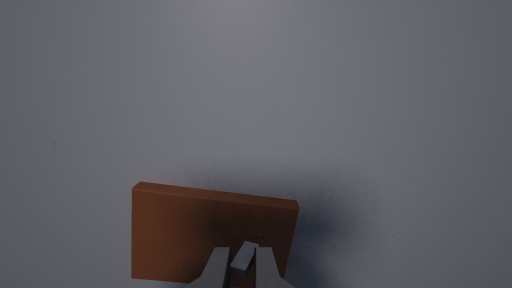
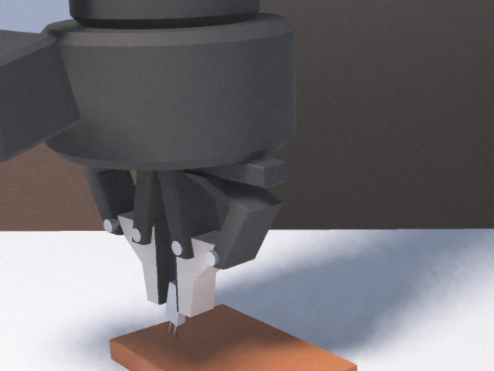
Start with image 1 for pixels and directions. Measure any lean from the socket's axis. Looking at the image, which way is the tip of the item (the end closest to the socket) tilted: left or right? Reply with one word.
right
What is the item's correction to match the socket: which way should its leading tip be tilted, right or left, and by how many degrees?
Left, 21 degrees
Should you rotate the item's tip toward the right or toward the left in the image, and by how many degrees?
Toward the left, 21°
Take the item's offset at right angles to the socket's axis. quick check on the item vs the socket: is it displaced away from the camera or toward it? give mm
toward the camera, 2.2 mm
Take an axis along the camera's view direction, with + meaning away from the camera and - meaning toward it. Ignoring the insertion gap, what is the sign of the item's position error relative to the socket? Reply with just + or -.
-
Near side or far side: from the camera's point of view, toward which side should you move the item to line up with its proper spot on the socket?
Far side
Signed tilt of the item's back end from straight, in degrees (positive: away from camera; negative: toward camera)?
-5°
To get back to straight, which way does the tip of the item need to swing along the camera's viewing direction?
Toward the camera
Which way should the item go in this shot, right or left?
It should go right.
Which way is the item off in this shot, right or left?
It's off to the left.
